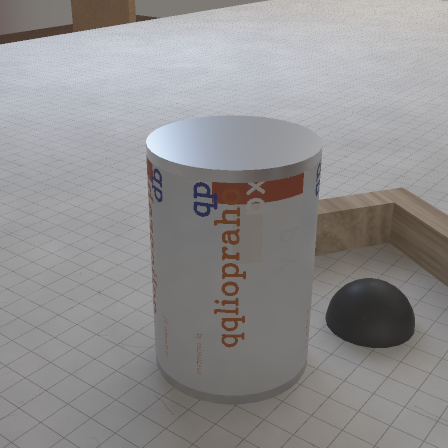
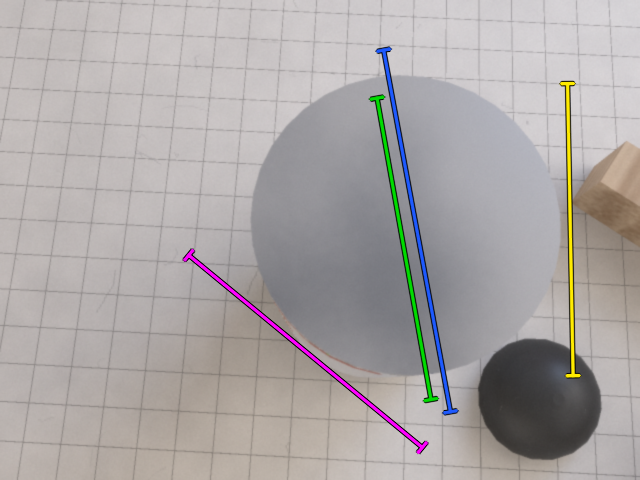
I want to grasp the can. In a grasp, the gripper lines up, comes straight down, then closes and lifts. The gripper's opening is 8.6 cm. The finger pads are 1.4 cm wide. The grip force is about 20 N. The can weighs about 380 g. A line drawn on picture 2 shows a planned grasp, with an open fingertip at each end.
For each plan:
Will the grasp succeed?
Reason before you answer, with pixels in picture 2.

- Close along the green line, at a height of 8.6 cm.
Open fingertips: (377, 98) and (430, 399)
Way in: clear.
The fingers overlap it by 2.4 cm from their tips.
Width at the pads: 7.3 cm
Once gripped, the pads press on it head-on.
Weight: about 380 g
Center of mass: (382, 260), 0.2 cm horizontally from the middle of where it's gripped
The pads can hold that.
Answer: Yes.
